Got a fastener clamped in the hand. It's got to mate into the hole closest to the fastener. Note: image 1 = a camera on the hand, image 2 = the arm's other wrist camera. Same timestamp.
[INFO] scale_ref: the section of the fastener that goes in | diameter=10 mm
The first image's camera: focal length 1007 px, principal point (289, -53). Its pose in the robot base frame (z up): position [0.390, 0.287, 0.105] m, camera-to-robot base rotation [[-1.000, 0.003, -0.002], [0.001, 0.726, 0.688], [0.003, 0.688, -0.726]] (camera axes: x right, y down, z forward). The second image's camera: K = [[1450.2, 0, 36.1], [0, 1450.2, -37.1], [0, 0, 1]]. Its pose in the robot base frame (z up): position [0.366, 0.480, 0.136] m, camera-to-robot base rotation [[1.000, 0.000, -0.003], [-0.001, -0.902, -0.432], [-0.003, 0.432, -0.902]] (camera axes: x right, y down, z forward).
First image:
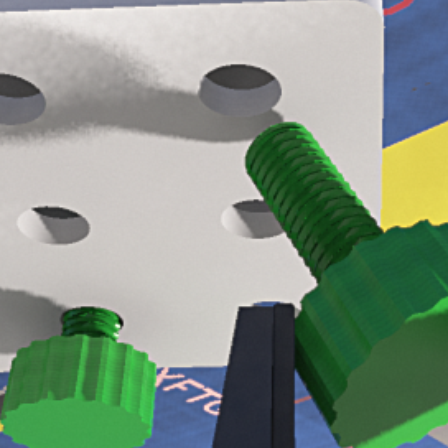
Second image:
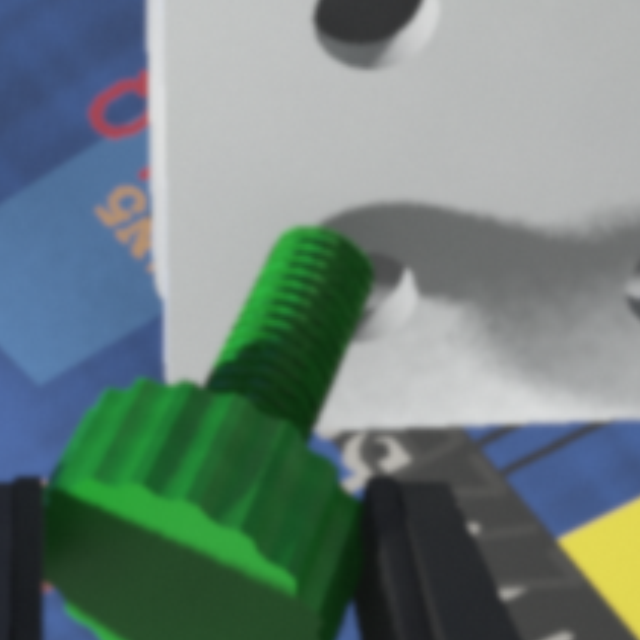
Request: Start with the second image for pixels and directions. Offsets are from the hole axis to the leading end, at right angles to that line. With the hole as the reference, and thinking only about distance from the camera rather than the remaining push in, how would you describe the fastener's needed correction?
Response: Further from the camera
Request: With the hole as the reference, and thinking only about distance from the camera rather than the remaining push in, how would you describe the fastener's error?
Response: Closer to the camera than the target
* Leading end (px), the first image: (276, 149)
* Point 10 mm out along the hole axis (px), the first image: (236, 156)
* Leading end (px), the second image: (324, 263)
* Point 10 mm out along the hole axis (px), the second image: (381, 369)
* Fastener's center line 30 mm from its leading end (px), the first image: (397, 325)
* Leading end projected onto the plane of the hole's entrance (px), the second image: (317, 237)
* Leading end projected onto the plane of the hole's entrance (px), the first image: (276, 124)
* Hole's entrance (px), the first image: (239, 91)
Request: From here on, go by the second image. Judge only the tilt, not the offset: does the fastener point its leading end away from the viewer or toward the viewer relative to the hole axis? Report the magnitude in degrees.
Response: 0 degrees
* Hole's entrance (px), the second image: (360, 298)
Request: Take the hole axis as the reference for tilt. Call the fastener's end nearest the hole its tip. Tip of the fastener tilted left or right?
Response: Right
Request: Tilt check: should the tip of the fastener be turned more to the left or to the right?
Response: left
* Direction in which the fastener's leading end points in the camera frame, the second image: [0.45, -0.52, 0.73]
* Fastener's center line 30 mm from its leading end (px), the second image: (204, 525)
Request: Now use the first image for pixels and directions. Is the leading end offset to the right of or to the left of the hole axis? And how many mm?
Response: Right, 5.0 mm
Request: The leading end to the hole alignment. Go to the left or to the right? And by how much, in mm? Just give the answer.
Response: Left, 5.0 mm
